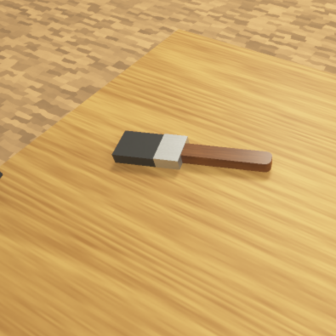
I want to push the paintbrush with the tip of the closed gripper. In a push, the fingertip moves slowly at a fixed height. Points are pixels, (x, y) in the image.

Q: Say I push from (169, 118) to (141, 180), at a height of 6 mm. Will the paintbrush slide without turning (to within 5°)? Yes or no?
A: No
